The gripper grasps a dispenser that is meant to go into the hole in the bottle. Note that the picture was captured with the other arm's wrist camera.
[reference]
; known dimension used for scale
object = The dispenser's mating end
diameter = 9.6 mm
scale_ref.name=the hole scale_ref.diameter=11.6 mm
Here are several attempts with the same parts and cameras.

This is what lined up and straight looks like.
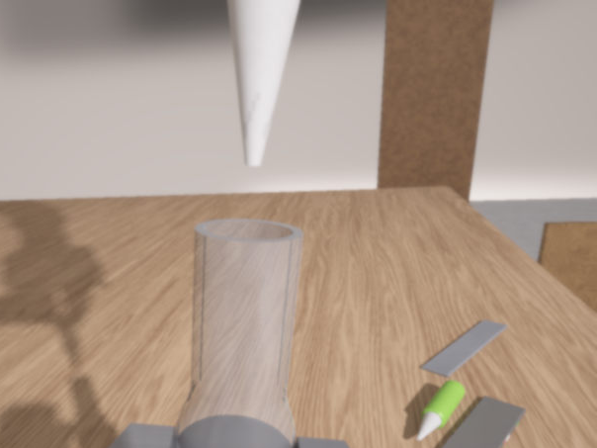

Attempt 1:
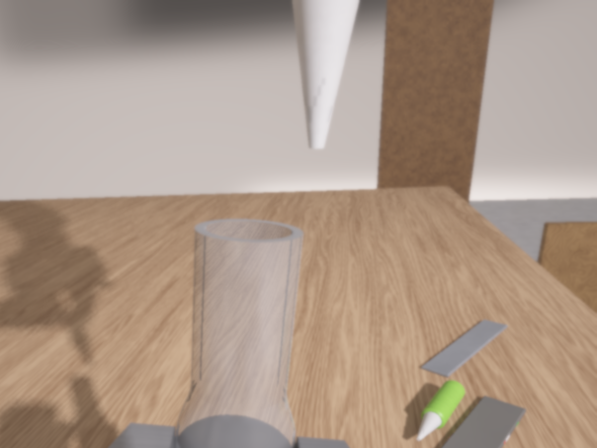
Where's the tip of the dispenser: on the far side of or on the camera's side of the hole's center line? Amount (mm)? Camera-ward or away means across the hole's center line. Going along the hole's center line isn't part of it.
4.5 mm to the far side

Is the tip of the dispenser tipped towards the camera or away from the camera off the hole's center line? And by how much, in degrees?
3 degrees away

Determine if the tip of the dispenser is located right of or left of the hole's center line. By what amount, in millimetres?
7.9 mm right

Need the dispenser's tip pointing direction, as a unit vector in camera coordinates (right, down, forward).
[0.03, 0.92, 0.39]

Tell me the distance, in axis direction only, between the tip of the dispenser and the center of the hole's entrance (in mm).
10.4

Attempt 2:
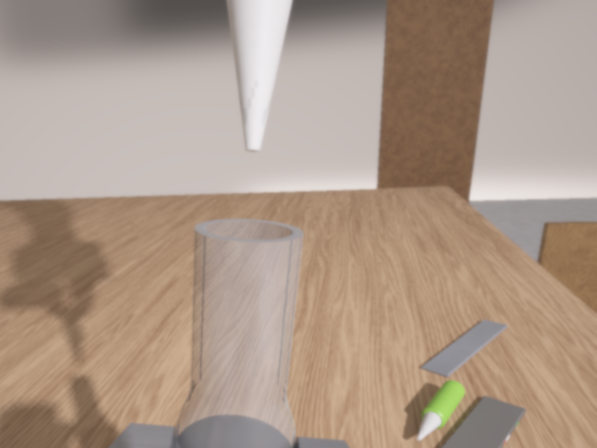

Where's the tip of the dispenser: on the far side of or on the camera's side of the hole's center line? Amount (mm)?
4.9 mm to the far side

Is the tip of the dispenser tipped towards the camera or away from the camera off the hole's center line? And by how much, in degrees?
11 degrees towards

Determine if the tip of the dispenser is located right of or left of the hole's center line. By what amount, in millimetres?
0.1 mm left

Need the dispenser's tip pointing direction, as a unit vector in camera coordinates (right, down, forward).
[-0.03, 0.99, 0.15]

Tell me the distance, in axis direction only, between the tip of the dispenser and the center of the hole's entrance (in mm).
9.7

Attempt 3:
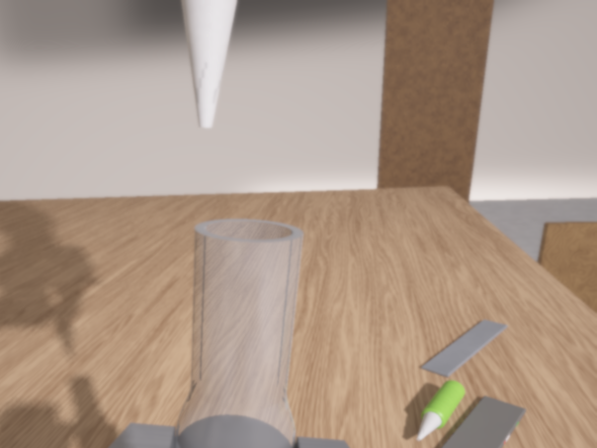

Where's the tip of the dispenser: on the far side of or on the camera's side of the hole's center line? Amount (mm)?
10.5 mm to the far side

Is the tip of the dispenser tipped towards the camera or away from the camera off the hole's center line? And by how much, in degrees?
0 degrees

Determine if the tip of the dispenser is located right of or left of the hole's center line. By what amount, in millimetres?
6.6 mm left

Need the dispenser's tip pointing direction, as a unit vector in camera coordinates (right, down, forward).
[-0.03, 0.94, 0.34]

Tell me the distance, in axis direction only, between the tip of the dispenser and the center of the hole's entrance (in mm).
12.4

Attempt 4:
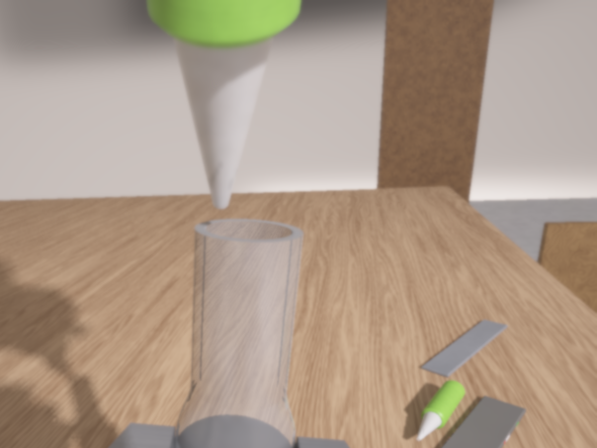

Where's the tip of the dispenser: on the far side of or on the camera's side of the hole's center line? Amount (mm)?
1.8 mm to the camera's side

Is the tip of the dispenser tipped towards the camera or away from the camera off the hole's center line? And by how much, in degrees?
34 degrees away

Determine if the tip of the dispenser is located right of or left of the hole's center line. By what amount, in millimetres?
3.8 mm left

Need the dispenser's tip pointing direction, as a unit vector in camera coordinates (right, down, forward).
[0.02, 0.58, 0.81]

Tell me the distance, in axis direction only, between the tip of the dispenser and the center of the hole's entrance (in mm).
3.5

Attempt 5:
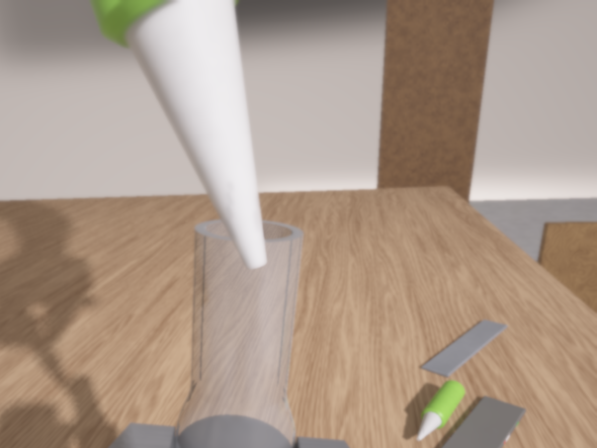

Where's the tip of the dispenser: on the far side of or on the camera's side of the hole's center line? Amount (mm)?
18.5 mm to the camera's side

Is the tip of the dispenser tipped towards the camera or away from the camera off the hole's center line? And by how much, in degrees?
4 degrees towards

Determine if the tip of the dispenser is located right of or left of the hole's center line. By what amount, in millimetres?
1.2 mm right

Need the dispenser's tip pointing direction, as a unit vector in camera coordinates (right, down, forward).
[0.32, 0.92, 0.23]

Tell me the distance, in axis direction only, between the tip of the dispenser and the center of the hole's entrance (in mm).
0.5

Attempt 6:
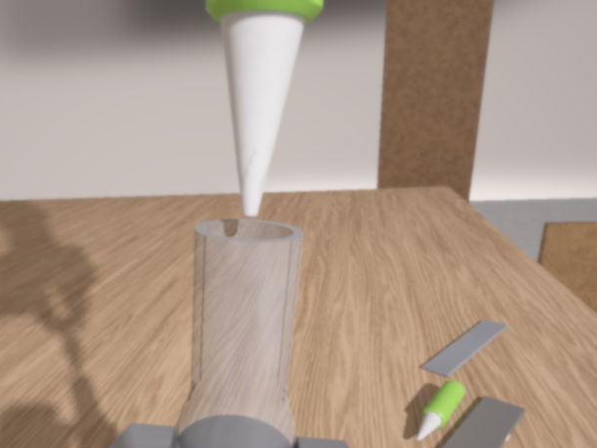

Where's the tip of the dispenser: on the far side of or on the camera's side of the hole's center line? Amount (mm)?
0.1 mm to the camera's side

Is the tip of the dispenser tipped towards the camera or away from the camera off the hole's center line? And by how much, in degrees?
0 degrees

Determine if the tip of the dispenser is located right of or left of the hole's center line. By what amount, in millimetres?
0.0 mm

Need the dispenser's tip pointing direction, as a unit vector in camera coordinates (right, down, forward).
[-0.03, 0.94, 0.34]

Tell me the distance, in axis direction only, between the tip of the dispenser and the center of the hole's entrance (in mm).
2.0

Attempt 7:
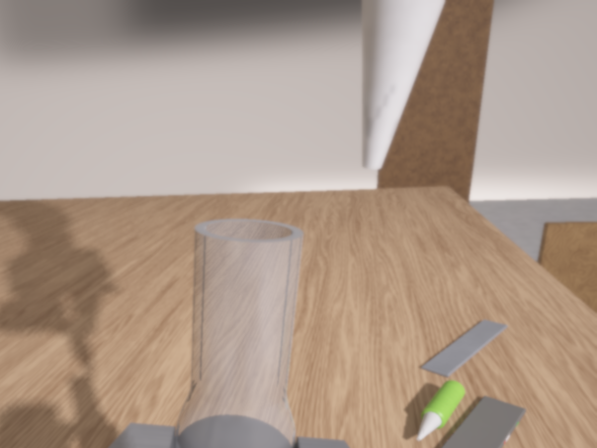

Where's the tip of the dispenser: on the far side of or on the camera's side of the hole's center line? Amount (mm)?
6.5 mm to the camera's side

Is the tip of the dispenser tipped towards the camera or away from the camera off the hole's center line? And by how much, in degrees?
8 degrees away

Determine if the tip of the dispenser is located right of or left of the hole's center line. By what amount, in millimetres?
13.5 mm right

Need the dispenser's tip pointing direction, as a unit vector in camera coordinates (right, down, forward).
[-0.02, 0.88, 0.48]

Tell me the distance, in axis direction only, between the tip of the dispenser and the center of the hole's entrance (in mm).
9.1
